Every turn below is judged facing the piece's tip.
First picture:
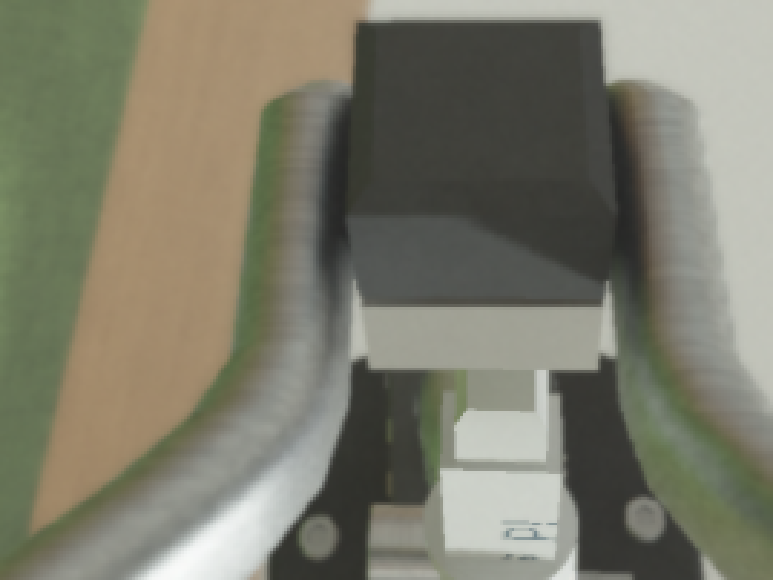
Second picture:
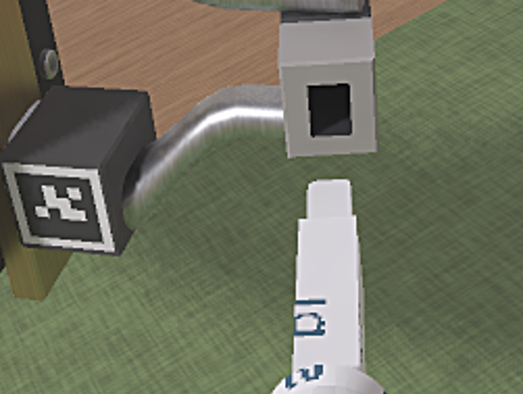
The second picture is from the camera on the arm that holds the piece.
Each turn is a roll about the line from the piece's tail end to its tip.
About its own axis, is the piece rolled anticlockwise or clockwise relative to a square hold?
Clockwise
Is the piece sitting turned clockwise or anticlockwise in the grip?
Clockwise
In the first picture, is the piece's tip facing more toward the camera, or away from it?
Toward
